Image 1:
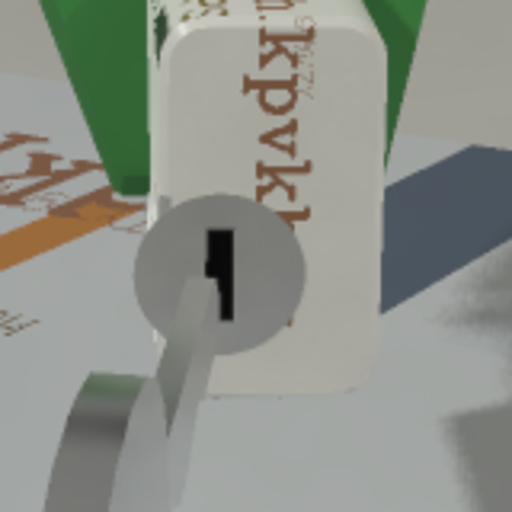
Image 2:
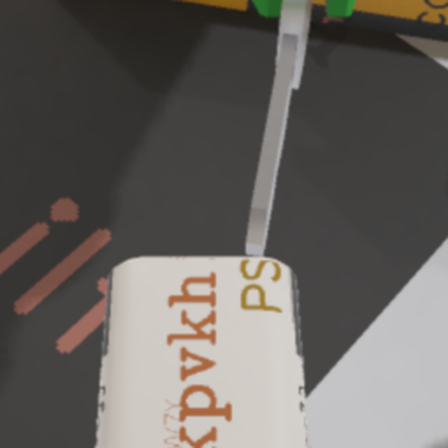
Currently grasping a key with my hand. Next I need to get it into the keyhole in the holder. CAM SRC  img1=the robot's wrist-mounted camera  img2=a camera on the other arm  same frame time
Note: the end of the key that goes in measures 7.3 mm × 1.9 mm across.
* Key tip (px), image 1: [205, 309]
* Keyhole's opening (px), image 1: [219, 275]
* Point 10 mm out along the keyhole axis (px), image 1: [228, 332]
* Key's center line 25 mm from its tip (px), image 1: [155, 483]
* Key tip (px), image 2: [254, 249]
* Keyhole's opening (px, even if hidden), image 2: [239, 364]
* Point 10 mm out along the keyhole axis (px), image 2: [237, 282]
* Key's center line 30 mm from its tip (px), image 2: [288, 54]
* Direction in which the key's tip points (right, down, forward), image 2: [-0.18, 0.77, -0.62]
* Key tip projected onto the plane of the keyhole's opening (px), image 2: [258, 350]
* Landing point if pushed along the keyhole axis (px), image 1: [196, 240]

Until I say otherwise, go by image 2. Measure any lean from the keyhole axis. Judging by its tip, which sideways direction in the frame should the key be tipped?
Right

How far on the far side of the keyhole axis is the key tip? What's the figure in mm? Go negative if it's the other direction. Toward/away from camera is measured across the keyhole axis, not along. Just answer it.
-2.7

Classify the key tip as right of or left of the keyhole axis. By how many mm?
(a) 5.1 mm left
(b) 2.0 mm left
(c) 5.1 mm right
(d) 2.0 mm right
d
